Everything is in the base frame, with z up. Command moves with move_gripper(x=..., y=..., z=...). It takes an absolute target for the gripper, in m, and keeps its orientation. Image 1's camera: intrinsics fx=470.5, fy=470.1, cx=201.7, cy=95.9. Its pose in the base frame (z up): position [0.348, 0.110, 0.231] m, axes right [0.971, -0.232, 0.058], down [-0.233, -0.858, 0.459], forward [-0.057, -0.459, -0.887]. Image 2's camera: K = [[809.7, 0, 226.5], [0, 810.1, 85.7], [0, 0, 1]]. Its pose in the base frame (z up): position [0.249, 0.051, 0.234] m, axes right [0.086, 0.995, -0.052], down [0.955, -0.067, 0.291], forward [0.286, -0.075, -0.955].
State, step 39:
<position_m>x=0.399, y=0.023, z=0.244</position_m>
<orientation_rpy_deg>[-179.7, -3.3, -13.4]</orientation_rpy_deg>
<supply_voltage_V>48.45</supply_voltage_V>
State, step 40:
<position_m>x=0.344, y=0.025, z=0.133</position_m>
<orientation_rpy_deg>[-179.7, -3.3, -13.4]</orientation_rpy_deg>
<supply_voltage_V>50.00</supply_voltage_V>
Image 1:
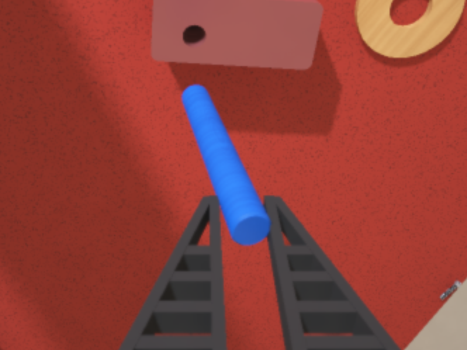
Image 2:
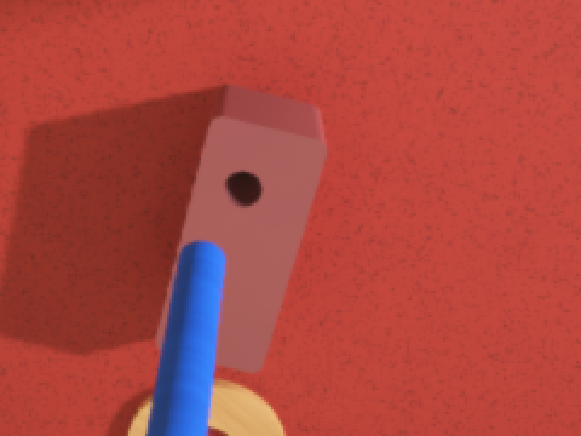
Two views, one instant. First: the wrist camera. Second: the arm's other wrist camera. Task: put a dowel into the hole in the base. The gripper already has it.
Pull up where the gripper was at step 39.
x=0.399, y=0.023, z=0.244

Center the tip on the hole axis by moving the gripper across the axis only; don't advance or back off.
move_gripper(x=0.348, y=0.032, z=0.133)
